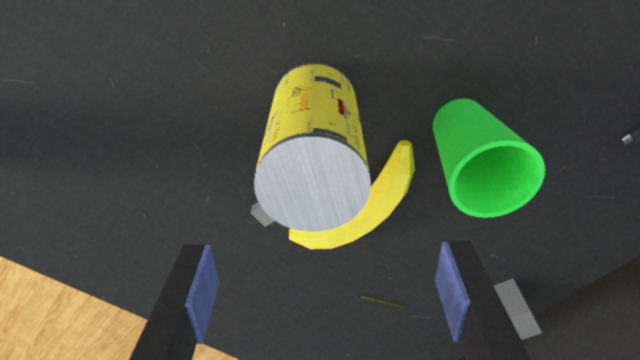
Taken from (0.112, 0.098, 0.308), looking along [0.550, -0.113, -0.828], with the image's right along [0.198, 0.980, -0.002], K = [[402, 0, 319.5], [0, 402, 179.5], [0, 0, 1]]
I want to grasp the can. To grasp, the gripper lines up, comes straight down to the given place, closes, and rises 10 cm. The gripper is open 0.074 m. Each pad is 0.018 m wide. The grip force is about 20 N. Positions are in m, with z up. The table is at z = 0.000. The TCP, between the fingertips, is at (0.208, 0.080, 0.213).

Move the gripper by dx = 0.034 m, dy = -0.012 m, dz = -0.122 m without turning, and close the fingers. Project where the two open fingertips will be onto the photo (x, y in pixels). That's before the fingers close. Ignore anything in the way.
(257, 162) and (374, 160)

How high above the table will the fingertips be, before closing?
0.091 m

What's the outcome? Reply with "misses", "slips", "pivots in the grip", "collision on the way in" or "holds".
holds
